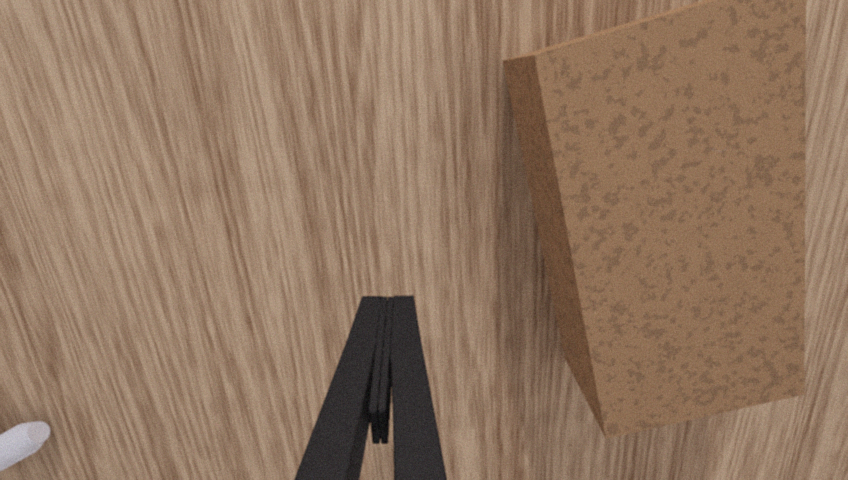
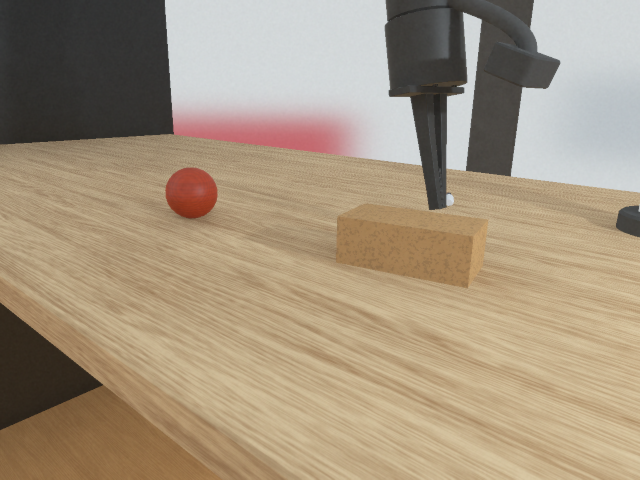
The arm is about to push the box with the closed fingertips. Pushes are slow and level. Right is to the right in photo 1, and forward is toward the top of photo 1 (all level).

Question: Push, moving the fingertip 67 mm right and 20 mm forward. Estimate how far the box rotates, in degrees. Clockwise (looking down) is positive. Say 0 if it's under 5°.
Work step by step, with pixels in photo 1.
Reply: The push goes from (388, 311) to (631, 246).
In photo 1, it goes mostly right.
The center of mass is at (649, 223). Projected to the push's height, it's at (670, 237).
The push's line passes through the center of mass.
Pushing right, through the center of mass, slides it with almost no turn.
Answer: 0
